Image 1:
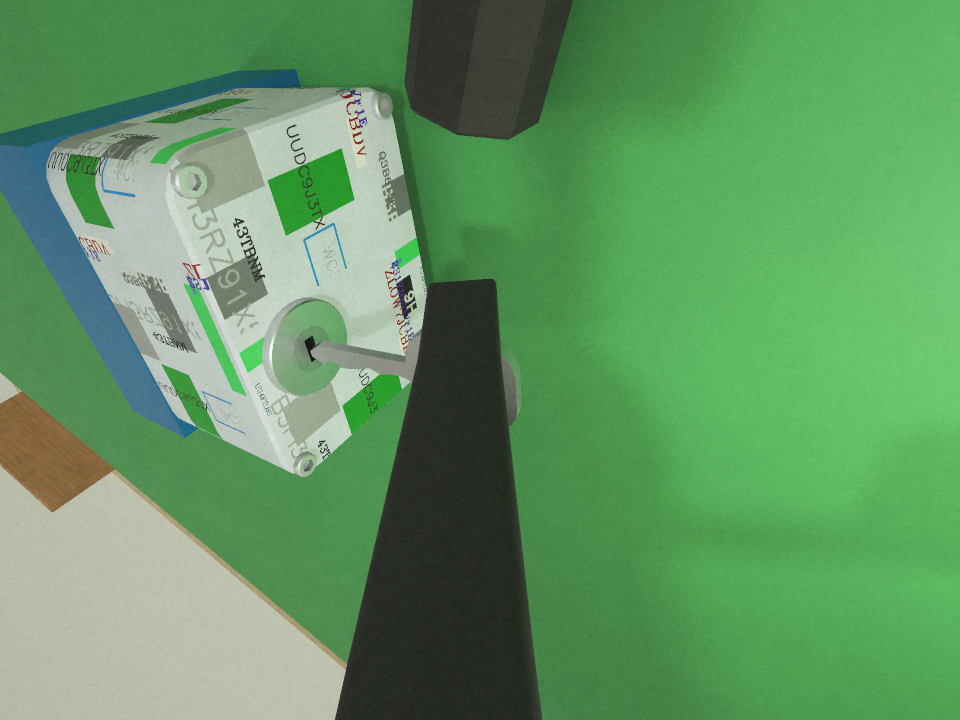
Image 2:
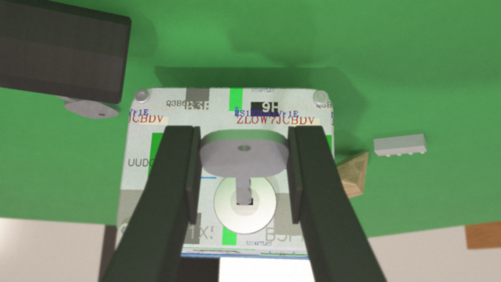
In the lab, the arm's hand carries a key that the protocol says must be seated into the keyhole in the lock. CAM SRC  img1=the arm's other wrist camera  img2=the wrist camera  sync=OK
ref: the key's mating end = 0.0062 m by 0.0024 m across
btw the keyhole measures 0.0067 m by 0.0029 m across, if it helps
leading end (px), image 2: (244, 202)
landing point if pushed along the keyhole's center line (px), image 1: (310, 349)
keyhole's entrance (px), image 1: (311, 348)
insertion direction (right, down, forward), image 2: [0.06, 0.30, 0.95]
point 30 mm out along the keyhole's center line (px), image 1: (399, 376)
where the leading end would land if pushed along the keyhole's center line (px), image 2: (244, 203)
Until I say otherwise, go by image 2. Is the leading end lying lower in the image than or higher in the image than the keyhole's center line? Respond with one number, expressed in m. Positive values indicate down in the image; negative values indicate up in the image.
0.0006
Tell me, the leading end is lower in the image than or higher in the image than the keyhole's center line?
lower
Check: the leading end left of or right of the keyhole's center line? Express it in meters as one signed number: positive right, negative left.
-0.0001
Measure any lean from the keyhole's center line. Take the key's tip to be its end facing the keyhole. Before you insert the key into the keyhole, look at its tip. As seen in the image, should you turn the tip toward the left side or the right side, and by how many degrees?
The right side, 4 degrees
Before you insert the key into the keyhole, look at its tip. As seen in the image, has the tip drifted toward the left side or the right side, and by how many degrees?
The left side, 4 degrees
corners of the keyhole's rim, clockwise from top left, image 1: (304, 340), (312, 335), (319, 356), (311, 362)
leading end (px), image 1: (313, 350)
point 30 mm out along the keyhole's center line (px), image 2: (238, 186)
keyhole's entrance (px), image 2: (244, 201)
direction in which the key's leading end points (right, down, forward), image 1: [-0.93, -0.17, 0.33]
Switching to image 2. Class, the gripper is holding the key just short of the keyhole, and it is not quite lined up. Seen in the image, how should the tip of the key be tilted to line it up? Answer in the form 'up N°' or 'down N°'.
up 11°
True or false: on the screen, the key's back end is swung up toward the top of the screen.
True
